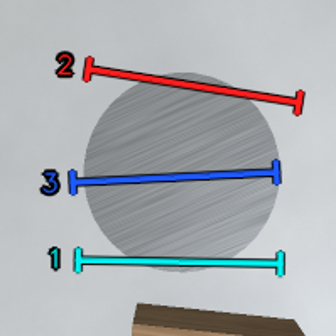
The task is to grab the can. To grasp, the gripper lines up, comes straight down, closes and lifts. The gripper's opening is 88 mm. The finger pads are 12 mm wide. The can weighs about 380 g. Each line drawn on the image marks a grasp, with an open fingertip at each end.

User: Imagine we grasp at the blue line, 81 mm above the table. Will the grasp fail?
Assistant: No
